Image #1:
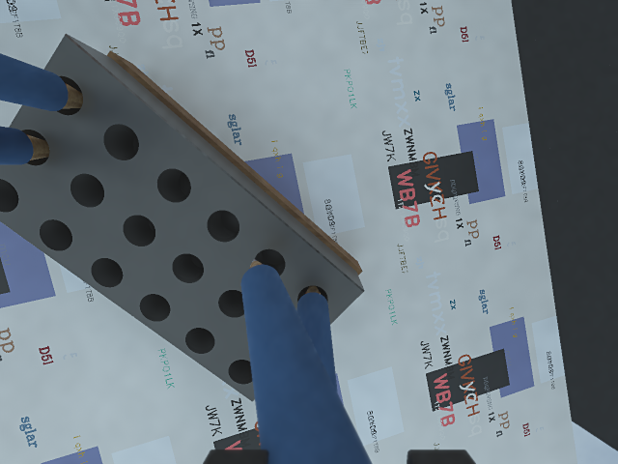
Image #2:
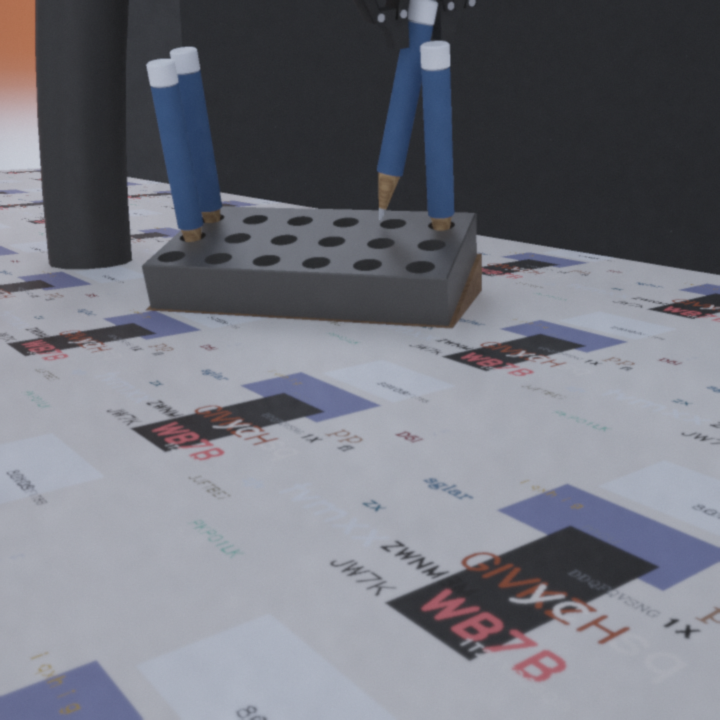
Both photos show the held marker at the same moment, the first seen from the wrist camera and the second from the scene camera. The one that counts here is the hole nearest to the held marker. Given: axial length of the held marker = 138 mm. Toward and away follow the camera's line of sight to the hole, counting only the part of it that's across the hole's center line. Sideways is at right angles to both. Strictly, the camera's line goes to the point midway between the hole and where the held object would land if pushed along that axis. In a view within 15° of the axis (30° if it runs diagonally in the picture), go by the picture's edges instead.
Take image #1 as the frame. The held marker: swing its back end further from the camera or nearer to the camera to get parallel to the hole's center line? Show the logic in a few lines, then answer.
Leading end at [254, 260]
50 mm back along its center line: [266, 302]
If it were straight, that would be at [225, 305]
The difference has a component of 18.2 px nearer to the camera
At about 2.45 px/mm, that's 18.2 / 2.45 = 7.4 mm
Its back end leans asin(7.4 / 50) = 9° that way, so its leading end points further from the camera
So: further
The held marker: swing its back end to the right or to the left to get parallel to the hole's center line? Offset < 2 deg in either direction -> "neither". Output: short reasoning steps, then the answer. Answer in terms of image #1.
Leading end at [254, 260]
50 mm back along its center line: [266, 302]
If it were straight, that would be at [225, 305]
The difference has a component of 34.3 px to the right
At about 2.7 px/mm, that's 34.3 / 2.7 = 12.7 mm
Its back end leans asin(12.7 / 50) = 15° that way, so its leading end points to the left
So: left
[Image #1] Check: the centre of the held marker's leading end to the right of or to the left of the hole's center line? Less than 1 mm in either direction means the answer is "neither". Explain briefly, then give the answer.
Leading end at [254, 260], hole at [269, 264]
Gap along the axis ≈ 3.6 mm
Pushed straight in, it lands at [255, 258]
Its miss has a component of 14.7 px to the left
Scale that way ≈ 1.8 px/mm
Offset = 14.7 / 1.8 = 8.2 mm
So: left
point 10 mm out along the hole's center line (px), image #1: [266, 270]
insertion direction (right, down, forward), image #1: [0.00, -0.22, 0.97]
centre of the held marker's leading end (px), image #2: [380, 219]
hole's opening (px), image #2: [393, 223]
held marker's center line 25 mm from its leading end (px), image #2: [387, 182]
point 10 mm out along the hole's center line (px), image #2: [392, 209]
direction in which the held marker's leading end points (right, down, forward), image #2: [-0.19, 0.91, 0.37]
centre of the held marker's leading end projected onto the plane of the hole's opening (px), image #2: [380, 225]
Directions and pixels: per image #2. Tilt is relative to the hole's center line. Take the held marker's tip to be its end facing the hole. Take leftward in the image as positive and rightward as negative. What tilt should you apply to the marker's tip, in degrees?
-15°
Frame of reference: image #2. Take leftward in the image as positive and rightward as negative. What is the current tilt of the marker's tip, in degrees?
15°
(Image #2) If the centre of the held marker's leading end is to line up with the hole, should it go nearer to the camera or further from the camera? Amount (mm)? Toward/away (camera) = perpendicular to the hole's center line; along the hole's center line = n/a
0.5 mm further
